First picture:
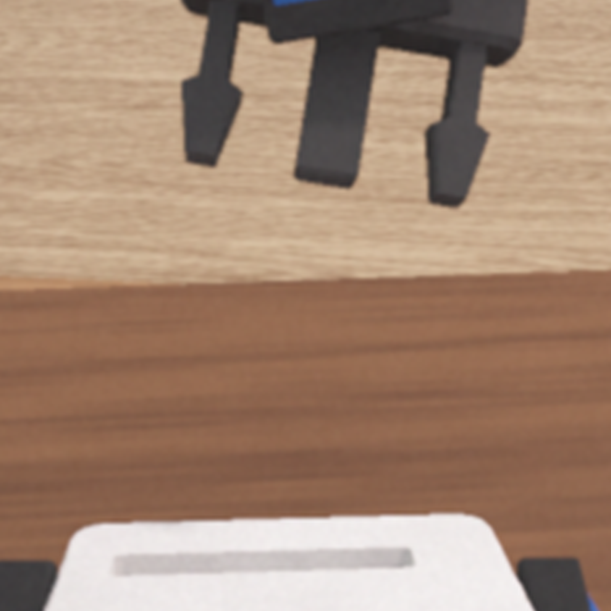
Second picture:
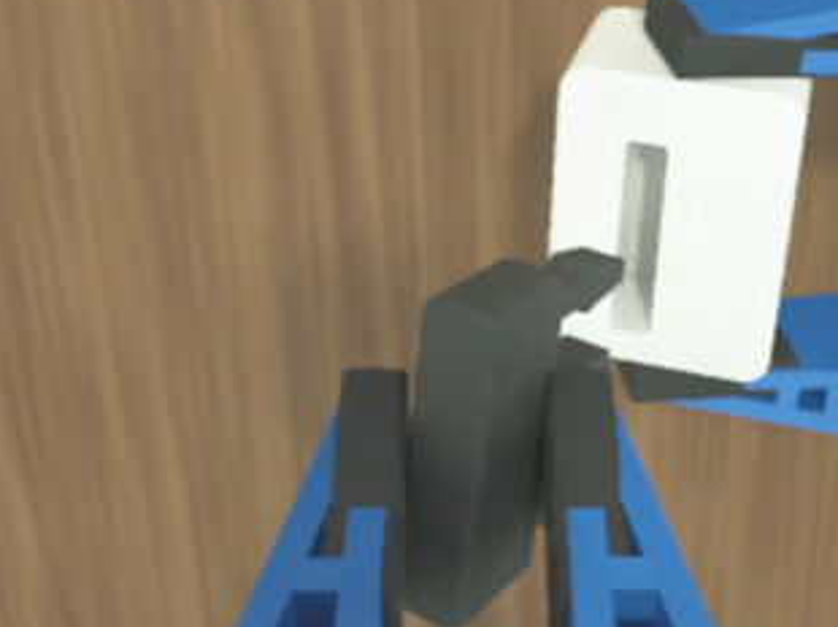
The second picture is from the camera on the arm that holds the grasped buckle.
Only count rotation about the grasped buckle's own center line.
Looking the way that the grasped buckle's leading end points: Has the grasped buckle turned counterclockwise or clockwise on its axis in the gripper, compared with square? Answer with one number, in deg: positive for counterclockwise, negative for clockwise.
-7
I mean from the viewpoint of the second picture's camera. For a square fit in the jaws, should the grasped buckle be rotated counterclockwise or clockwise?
counterclockwise
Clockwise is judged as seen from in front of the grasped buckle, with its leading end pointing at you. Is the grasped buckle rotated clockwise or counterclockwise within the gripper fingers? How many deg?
7° counterclockwise
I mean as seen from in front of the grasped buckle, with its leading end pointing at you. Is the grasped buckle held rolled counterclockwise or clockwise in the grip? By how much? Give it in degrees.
7° counterclockwise
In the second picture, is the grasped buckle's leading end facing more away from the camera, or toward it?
away
